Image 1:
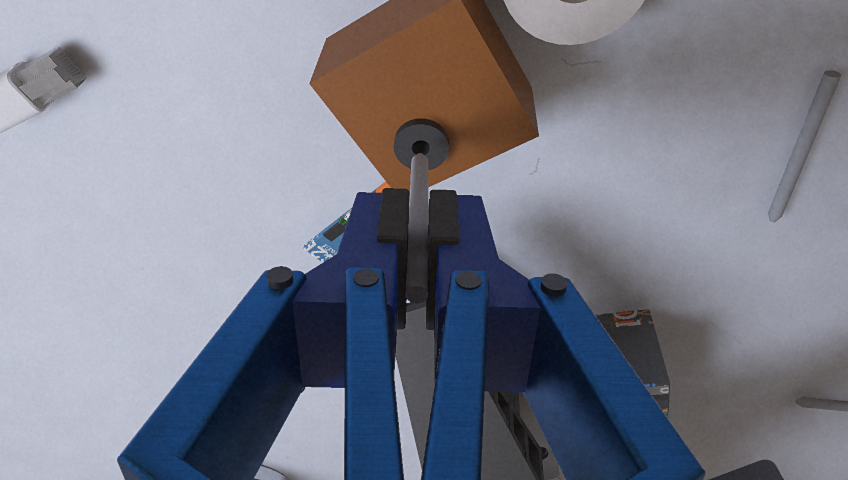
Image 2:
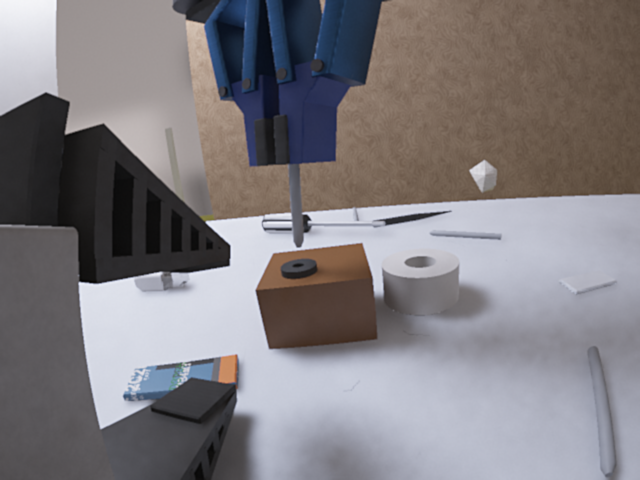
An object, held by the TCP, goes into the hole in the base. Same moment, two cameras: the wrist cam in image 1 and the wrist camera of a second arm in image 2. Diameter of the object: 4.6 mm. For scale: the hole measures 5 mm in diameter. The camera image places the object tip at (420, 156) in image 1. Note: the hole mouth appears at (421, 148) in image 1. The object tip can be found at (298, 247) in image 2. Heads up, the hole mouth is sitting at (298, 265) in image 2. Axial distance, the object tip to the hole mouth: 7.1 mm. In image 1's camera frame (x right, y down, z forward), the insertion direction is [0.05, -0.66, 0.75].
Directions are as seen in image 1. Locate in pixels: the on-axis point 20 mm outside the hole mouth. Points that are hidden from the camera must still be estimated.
(417, 191)
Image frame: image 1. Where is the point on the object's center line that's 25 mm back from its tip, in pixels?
(418, 208)
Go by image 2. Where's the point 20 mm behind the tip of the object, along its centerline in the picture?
(295, 199)
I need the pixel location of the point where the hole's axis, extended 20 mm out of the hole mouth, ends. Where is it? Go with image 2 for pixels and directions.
(291, 218)
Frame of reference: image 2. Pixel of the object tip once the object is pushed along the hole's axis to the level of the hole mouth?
(301, 263)
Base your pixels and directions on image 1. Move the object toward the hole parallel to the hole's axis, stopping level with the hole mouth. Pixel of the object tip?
(421, 142)
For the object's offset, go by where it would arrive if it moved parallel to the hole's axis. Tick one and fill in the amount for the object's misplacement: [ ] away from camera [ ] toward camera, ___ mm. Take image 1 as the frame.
Toward camera, 2.0 mm
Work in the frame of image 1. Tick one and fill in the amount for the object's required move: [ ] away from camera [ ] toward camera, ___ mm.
Away from camera, 2.0 mm
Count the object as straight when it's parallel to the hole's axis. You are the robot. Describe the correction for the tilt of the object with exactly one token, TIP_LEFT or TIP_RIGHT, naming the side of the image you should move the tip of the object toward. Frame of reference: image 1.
TIP_RIGHT
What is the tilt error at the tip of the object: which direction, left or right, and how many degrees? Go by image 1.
Left, 2°
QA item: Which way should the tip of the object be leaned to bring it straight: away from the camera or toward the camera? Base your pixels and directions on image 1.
The tip should be leaned 5° toward the camera.
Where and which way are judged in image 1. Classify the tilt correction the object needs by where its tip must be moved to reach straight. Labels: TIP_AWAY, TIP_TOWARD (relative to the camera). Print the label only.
TIP_TOWARD
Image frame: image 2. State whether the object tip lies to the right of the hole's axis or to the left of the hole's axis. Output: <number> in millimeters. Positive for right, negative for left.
1.4
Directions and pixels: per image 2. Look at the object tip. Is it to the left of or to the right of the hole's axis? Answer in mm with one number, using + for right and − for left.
1.4
